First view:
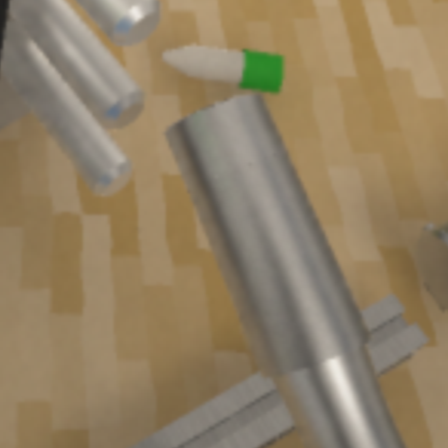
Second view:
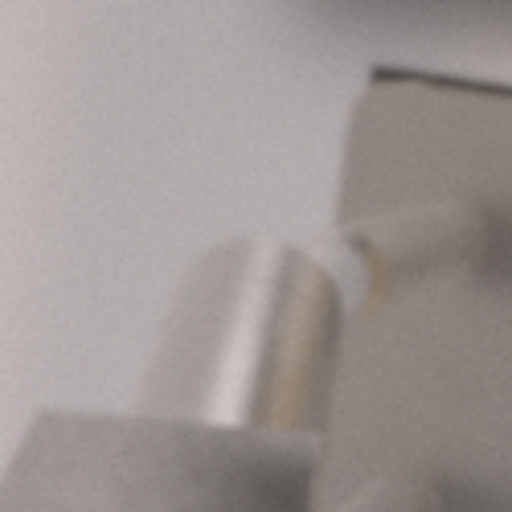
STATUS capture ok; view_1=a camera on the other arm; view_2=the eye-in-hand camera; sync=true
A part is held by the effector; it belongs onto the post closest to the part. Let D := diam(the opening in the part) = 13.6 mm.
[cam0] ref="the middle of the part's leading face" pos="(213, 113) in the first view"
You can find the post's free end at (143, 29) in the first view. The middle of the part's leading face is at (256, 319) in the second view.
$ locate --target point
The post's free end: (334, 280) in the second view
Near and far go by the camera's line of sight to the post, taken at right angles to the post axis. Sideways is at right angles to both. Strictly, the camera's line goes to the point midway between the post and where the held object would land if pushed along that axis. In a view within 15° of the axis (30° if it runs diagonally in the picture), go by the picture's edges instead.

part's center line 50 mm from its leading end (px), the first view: (331, 392)
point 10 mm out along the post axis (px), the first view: (173, 62)
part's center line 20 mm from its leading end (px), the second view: (235, 398)
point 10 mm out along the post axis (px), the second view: (308, 290)
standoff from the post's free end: 2.37 cm
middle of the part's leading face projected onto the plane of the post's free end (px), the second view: (323, 292)
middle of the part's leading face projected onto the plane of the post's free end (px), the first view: (136, 29)
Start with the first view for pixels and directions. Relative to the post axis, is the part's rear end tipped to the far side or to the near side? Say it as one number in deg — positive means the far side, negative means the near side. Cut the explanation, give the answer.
+8
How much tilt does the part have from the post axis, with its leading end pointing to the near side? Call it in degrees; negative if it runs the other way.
+8
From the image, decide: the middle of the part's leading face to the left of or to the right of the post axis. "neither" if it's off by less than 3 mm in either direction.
neither
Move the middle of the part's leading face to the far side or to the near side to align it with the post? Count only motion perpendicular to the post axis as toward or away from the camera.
far side
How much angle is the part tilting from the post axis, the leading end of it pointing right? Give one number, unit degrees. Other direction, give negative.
+20
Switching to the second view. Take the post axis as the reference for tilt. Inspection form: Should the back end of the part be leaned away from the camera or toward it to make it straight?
The back end should be leaned 8° away from the camera.
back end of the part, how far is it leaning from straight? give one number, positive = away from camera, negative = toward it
-8°
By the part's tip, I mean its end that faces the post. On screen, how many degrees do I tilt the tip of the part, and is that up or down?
20°, down
